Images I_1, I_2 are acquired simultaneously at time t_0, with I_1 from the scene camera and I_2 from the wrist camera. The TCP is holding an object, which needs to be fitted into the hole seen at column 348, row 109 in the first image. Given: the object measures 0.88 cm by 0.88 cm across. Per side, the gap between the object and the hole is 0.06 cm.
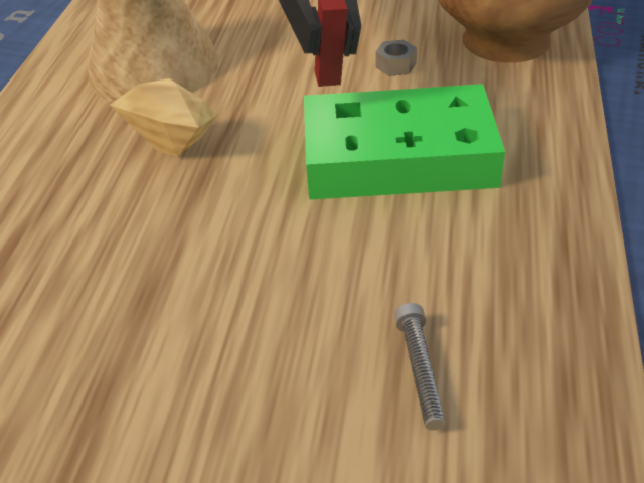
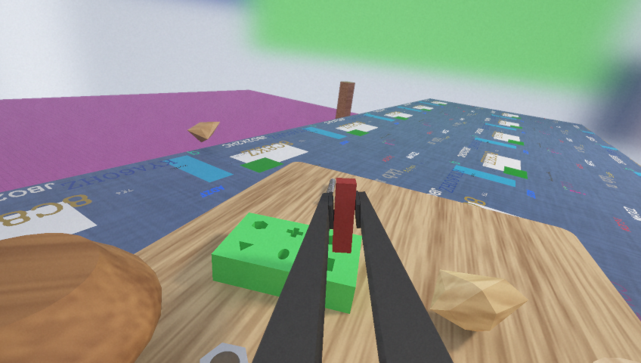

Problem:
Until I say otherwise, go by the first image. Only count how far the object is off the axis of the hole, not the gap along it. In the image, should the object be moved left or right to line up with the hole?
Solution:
Right

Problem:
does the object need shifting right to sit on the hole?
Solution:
yes

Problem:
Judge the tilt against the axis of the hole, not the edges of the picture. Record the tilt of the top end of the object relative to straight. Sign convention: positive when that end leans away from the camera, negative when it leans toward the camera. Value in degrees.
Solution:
-6°

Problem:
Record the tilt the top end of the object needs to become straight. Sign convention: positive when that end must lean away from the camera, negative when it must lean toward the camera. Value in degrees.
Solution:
6°

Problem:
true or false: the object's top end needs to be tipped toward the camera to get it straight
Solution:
false

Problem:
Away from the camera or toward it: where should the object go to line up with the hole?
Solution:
Toward it

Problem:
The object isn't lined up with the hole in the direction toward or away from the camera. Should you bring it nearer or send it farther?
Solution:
Nearer

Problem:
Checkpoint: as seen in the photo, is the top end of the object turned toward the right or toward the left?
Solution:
right

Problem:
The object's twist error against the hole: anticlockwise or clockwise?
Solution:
The twist error is anticlockwise.
